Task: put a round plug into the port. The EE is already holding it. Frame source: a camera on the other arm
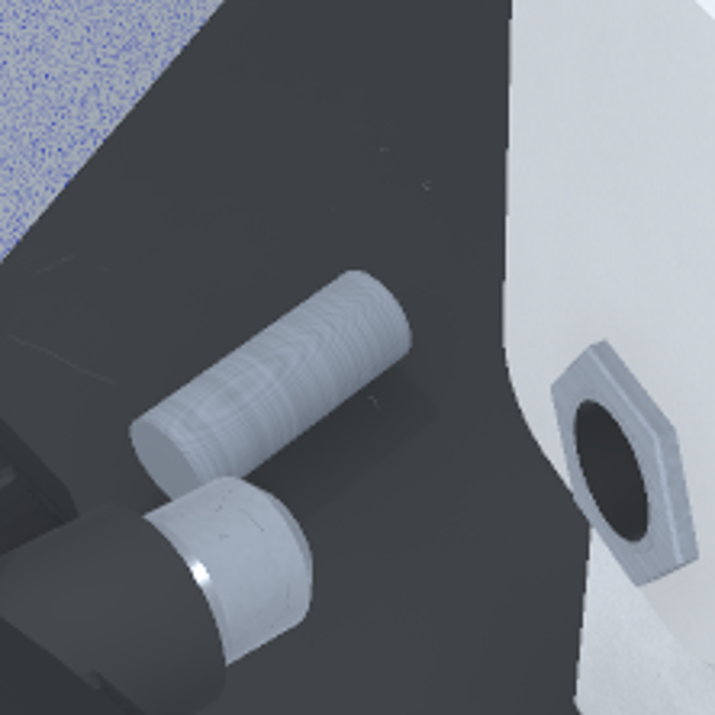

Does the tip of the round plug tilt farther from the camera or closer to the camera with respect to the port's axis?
farther
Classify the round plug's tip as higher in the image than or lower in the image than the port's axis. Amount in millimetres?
higher, 5.1 mm
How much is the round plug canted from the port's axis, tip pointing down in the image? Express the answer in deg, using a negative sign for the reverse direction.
-8
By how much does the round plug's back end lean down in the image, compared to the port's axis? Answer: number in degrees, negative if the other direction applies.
+8
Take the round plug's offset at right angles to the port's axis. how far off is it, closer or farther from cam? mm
closer, 7.0 mm
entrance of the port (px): [610, 471]
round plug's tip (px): [275, 541]
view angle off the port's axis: 68°
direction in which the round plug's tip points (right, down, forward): [0.71, -0.41, 0.58]
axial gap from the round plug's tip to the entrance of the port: 37.2 mm
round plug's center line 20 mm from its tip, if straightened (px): [71, 616]
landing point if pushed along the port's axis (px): [617, 416]
